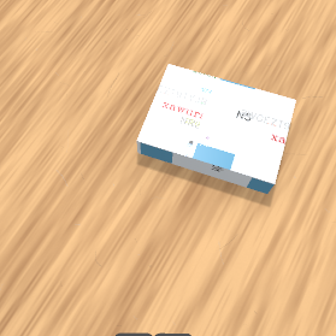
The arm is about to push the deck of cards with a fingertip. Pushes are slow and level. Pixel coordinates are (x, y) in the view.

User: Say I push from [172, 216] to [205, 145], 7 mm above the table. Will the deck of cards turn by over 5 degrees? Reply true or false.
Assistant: false
